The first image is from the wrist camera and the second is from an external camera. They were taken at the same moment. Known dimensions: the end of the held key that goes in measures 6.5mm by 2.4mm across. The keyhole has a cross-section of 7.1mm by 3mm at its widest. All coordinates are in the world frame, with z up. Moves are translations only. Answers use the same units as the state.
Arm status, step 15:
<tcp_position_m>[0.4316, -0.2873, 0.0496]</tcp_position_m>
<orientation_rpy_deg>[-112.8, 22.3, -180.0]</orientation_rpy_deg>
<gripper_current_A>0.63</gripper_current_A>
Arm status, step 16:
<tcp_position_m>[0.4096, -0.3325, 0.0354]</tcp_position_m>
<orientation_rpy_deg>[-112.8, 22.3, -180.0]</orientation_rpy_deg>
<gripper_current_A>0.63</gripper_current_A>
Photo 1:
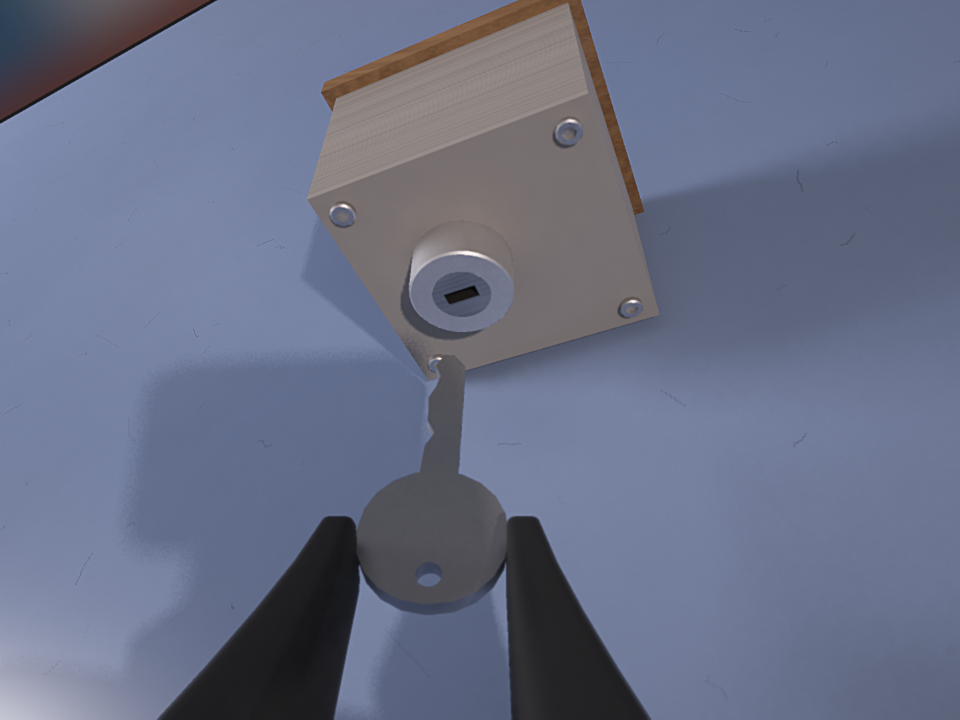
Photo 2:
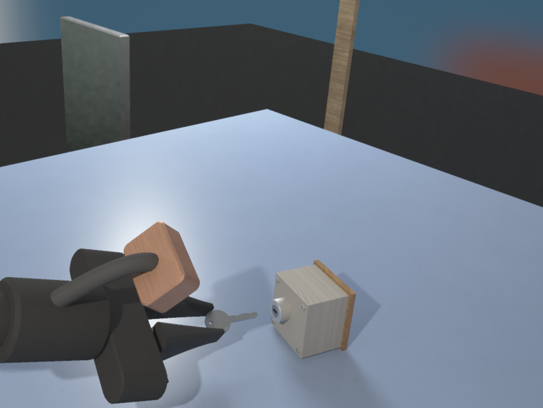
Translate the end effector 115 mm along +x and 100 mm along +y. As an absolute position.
[0.5246, -0.2325, 0.0354]
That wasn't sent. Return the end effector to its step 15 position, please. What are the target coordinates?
[0.4316, -0.2873, 0.0496]
